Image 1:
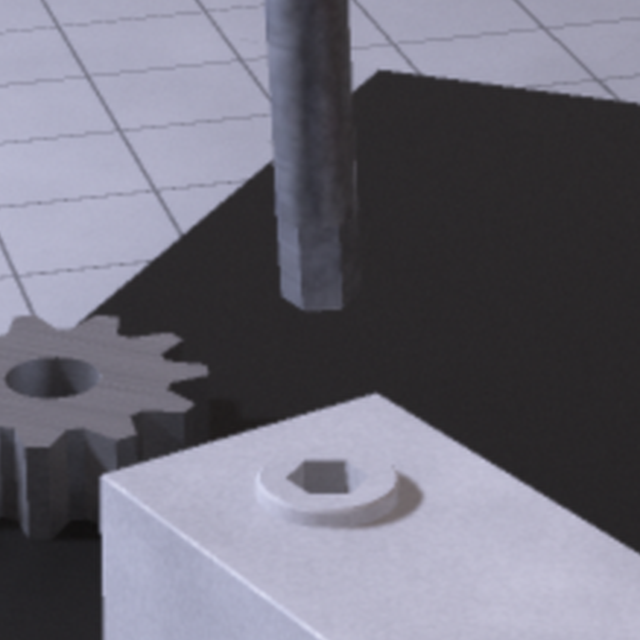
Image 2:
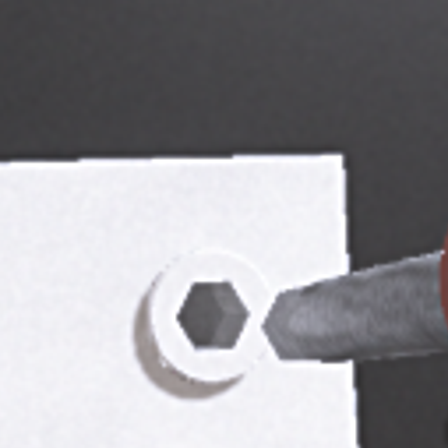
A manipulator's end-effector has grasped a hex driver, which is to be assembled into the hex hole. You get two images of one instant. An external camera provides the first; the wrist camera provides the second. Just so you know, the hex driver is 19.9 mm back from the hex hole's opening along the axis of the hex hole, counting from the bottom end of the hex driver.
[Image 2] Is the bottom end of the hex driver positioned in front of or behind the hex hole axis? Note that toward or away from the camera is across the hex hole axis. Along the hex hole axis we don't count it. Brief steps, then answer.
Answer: Image 2: leading end at [297, 327], hex hole at [213, 316]
Image 1: leading end at [321, 297], hex hole at [327, 476]
Let g be the gap along the axis, d the offset away from image 2's camera, and s the offset downward in image 2
s ≈ 0.7 mm
In image 2 it looks 8.8 mm out along the axis: 0.29 g + 0.96 d - 0.01 s = 8.8
In image 1 it looks 19.1 mm out along the axis: 0.89 g + 0.4 d + 0.22 s = 19.1
Solving: g = 19.9 mm, d = 3.2 mm
=> behind

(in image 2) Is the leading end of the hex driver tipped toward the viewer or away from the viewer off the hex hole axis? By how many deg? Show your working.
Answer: If it were straight, the hex driver would be seen about 20° from end-on
It's seen about 19° from end-on
Its rear end leans 20 - 19 = 1° toward the viewer, so its leading end points away from the viewer
=> away, 1°
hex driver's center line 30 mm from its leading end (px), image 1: [307, 31]
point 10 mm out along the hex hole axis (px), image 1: [329, 393]
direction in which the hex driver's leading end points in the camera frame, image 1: [0.13, 0.85, 0.51]
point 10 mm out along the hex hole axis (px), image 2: [239, 317]
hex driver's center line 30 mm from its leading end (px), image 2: [408, 308]
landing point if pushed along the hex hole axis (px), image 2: [239, 323]
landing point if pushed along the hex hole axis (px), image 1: [318, 463]

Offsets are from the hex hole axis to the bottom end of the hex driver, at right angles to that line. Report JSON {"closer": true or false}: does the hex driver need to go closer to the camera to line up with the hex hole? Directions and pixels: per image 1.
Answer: {"closer": true}

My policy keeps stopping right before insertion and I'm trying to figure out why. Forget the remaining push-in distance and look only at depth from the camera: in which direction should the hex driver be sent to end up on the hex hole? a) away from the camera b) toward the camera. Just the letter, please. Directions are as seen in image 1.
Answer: b

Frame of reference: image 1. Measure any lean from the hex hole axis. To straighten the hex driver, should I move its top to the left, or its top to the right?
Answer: Top to the right

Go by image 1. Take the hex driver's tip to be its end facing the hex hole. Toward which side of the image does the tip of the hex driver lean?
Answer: Right

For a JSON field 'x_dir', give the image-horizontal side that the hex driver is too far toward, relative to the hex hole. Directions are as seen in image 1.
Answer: left

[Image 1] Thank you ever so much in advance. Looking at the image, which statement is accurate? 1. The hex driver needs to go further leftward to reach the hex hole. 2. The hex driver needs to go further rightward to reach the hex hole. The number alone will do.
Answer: 2
